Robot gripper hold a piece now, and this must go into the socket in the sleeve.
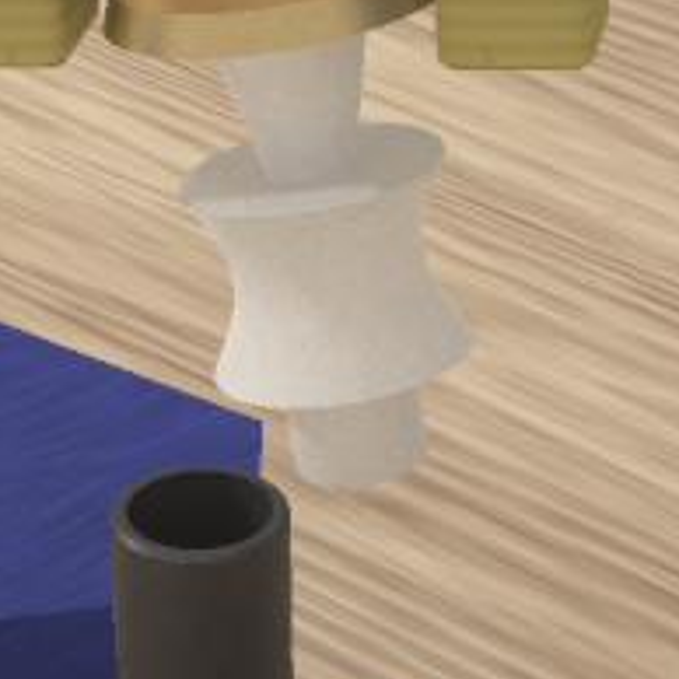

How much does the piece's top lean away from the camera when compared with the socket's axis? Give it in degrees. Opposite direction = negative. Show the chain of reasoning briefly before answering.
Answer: If it were straight, the piece would be seen about 58° from end-on
It's seen about 67° from end-on
Its top leans 67 - 58 = 9° further from the camera, so its tip points nearer to the camera
=> +9
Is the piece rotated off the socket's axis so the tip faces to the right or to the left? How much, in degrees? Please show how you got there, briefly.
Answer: Tip at (363, 461)
30 mm back along its center line: (292, 63)
If it were straight, that would be at (360, 83)
The difference has a component of 66.0 px to the left
At about 14.72 px/mm, that's 66.0 / 14.72 = 4.5 mm
Its top leans asin(4.5 / 30) = 9° that way, so its tip points to the right
=> Right, 9 deg
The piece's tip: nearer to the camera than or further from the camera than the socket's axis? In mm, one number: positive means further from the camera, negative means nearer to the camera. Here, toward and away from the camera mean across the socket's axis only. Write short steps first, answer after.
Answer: Tip at (363, 461), socket at (200, 509)
Gap along the axis ≈ 7.1 mm
Pushed straight in, it lands at (363, 544)
Its miss has a component of 38.4 px nearer to the camera
Scale that way ≈ 7.43 px/mm
Offset = 38.4 / 7.43 = 5.2 mm
=> -5.2
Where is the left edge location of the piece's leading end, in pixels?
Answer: (300, 471)
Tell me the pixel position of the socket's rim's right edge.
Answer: (273, 508)
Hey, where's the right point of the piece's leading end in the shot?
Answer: (425, 451)
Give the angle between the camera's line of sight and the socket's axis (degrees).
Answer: 57 deg
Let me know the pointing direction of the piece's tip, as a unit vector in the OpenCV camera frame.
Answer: [0.16, 0.91, 0.38]
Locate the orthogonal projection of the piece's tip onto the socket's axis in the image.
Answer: (197, 427)
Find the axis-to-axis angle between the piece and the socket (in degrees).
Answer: 13 deg
